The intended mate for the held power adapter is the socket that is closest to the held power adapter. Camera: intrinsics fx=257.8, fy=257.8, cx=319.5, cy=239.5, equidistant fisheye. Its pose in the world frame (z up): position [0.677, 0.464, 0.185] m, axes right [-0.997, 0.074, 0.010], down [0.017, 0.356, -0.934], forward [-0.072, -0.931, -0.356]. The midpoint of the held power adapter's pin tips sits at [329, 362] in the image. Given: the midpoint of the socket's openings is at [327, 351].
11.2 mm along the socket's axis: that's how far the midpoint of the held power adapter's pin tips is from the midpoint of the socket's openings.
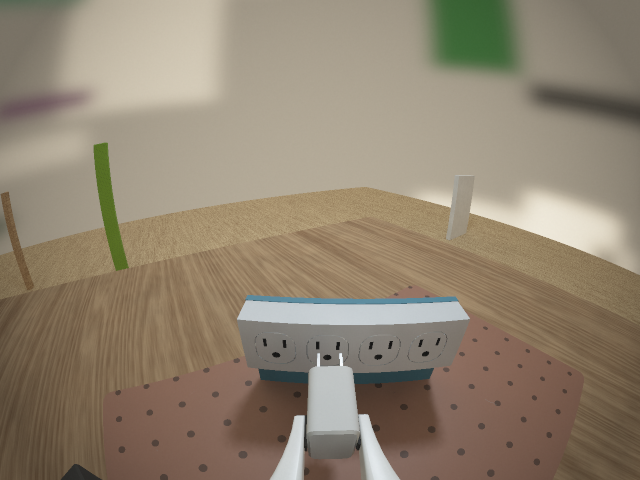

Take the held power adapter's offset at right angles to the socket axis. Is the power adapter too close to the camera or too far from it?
Too close
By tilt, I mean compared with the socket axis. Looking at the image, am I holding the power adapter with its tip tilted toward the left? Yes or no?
Yes
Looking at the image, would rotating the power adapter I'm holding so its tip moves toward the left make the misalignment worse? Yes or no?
Yes
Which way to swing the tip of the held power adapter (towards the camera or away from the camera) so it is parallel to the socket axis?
Away
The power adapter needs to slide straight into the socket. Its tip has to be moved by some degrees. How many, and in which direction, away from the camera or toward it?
2 degrees, away from the camera.
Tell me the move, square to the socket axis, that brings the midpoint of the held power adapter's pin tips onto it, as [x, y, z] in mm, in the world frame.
[1.0, -0.1, -2.1]
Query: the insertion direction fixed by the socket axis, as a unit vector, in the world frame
[-0.10, -0.99, 0.00]
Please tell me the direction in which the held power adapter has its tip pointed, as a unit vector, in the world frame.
[-0.07, -1.00, 0.03]
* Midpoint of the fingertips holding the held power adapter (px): [331, 418]
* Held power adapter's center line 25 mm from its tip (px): [330, 396]
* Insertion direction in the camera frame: [0.03, -0.36, 0.93]
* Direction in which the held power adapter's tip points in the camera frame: [0.00, -0.39, 0.92]
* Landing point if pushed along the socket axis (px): [329, 349]
